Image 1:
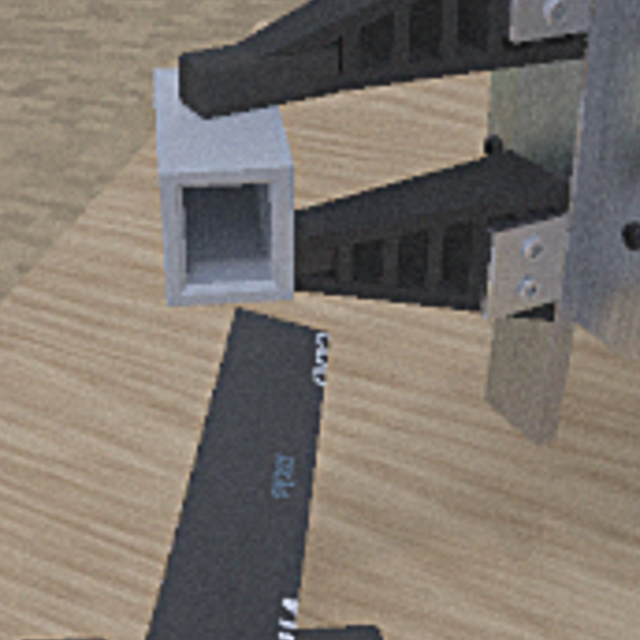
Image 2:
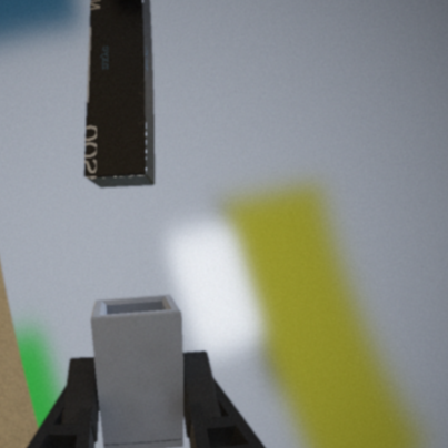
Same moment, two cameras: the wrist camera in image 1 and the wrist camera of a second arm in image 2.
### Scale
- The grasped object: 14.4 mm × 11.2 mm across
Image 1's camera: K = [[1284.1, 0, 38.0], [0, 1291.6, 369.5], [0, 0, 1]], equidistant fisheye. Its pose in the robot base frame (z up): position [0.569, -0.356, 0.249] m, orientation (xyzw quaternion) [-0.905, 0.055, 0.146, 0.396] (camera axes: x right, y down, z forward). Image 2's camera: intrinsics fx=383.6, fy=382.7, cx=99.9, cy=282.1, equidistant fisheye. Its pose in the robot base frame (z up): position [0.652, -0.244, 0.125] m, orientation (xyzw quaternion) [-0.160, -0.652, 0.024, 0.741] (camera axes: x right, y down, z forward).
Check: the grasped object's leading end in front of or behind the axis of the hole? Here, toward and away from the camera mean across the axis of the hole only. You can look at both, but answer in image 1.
behind
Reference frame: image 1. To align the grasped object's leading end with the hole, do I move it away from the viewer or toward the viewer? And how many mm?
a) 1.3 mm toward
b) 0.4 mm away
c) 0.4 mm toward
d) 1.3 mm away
a
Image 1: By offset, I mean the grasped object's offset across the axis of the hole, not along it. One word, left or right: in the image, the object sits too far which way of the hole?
right
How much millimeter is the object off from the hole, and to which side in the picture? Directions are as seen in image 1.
2.6 mm to the right
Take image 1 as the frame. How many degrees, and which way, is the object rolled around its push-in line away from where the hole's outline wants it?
15° clockwise.
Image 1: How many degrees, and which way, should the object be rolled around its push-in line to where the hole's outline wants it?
15° counterclockwise.
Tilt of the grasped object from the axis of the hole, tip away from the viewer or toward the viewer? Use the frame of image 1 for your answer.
away
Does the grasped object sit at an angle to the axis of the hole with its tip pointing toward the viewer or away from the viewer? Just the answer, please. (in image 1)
away
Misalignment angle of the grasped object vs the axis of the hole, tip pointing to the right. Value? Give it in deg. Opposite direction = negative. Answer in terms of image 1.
9
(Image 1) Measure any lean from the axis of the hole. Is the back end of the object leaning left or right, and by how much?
Left, 9°
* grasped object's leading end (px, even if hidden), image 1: [267, 370]
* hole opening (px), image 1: [228, 238]
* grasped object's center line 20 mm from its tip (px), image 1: [249, 463]
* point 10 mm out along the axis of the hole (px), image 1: [233, 274]
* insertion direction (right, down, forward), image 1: [0.07, -0.56, 0.83]
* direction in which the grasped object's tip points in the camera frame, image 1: [0.24, -0.48, 0.84]
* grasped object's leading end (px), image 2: [120, 181]
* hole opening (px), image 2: [134, 304]
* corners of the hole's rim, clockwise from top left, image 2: [105, 301], [161, 297], [167, 308], [104, 313]
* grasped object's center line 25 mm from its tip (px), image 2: [121, 88]
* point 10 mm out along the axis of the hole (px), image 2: [131, 266]
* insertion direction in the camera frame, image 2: [0.09, 0.98, 0.19]
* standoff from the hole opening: 30.8 mm
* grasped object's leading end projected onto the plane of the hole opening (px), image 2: [130, 307]
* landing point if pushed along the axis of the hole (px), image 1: [248, 244]
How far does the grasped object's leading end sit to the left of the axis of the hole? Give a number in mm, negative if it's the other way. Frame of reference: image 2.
1.0
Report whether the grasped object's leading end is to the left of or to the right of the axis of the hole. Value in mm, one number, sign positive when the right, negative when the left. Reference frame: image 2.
-1.0
